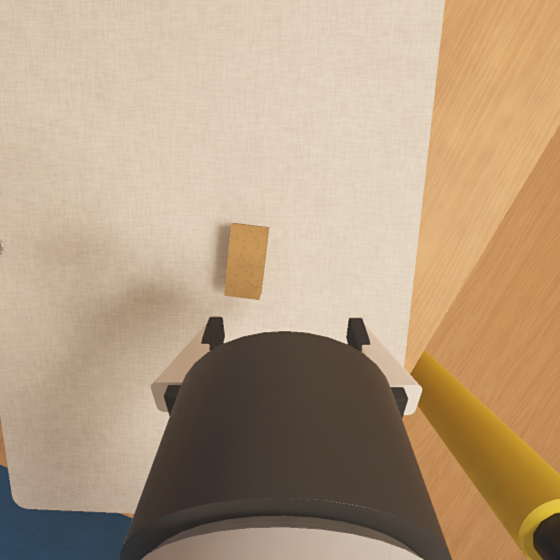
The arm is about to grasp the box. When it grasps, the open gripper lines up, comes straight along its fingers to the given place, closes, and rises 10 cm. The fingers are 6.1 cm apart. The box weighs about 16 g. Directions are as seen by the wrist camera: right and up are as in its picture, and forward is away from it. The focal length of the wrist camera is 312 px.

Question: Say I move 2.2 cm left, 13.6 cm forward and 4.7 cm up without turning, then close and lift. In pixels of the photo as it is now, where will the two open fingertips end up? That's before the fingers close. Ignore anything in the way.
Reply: (226, 254) and (291, 254)

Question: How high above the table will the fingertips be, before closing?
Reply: 1.0 cm

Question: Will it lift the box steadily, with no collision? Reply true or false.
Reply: true

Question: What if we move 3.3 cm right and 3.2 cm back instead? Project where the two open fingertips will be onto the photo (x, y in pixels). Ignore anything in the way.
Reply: (291, 339) and (447, 340)

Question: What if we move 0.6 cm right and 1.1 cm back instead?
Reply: (233, 330) and (365, 331)

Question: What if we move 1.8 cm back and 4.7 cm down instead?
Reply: (217, 438) and (355, 440)

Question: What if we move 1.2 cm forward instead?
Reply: (228, 323) and (342, 324)

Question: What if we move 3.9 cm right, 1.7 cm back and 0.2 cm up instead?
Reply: (305, 327) and (444, 328)

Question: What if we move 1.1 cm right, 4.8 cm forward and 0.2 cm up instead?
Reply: (254, 312) and (348, 312)

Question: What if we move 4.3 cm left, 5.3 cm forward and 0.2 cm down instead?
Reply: (173, 317) and (264, 318)

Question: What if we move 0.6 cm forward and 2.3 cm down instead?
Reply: (226, 369) and (344, 370)
